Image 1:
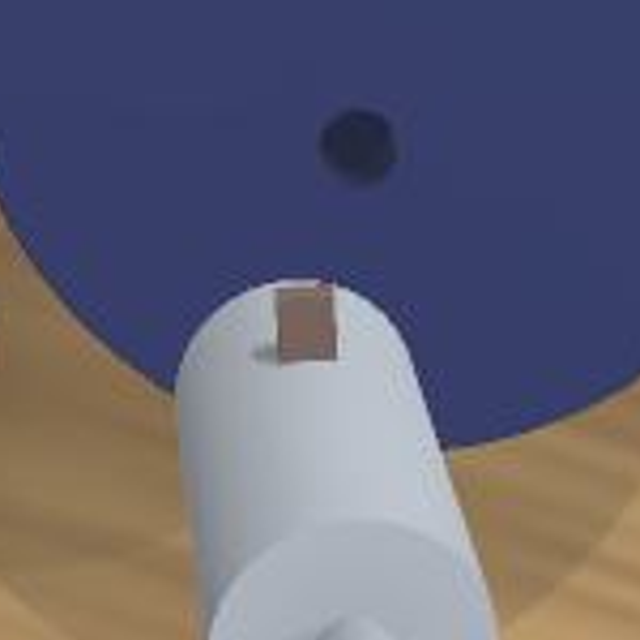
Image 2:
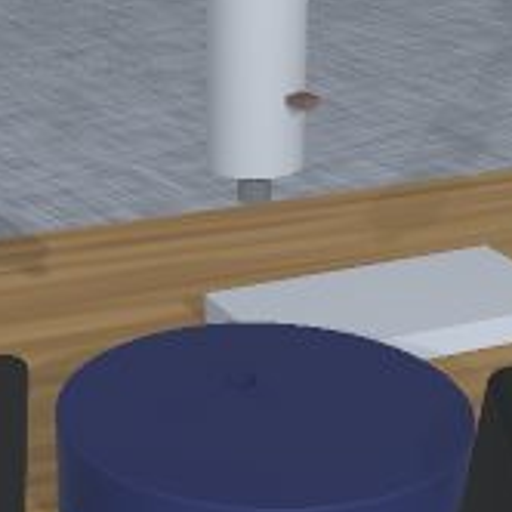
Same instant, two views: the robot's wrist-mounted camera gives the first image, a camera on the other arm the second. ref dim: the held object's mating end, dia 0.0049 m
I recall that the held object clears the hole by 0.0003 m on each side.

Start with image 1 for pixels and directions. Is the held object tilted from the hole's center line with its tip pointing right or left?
left
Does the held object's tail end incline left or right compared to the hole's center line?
right
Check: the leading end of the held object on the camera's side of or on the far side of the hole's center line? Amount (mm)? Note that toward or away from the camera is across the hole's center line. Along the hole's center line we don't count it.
3.1 mm to the far side
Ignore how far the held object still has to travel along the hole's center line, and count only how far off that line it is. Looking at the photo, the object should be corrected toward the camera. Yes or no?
Yes
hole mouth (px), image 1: x=358, y=150
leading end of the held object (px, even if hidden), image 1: x=286, y=361
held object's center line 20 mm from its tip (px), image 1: x=318, y=502
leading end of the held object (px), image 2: x=254, y=199
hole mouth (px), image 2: x=240, y=380
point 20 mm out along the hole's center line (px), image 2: x=244, y=257
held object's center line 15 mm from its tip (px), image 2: x=255, y=101
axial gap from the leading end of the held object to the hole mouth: 26.4 mm
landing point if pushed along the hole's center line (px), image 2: x=248, y=360
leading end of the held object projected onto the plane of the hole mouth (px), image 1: x=269, y=213
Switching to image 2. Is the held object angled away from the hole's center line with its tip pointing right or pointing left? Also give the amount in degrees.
1 degree right
